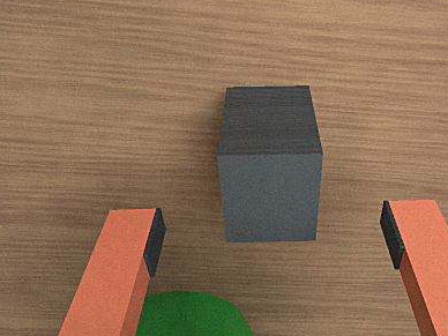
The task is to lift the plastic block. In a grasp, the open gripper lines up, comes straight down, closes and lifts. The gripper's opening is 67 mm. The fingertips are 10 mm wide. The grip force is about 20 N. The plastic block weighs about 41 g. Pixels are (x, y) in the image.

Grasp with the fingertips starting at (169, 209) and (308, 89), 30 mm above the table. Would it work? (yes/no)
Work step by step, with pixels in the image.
Way in: clear.
The fingers overlap it by 8 mm from their tips.
They meet a corner or a slope.
That's too steep for friction to hold.
Answer: no
